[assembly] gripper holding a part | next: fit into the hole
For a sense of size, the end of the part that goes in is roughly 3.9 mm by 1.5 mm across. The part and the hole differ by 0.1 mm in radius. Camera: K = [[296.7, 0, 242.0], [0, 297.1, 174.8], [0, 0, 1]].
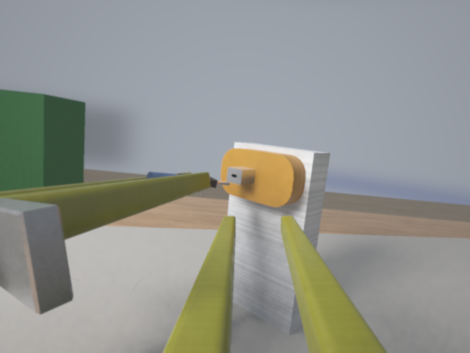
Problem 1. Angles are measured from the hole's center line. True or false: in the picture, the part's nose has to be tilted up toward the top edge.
True
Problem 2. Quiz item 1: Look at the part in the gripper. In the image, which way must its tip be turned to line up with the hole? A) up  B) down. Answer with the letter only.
A
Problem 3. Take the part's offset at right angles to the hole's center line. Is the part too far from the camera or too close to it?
Too far from the camera, by 4.5 mm.
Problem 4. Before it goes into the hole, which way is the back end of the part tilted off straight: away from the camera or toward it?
The back end is tilted 2° away from the camera.
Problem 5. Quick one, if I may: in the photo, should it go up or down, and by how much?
Up, 3.9 mm
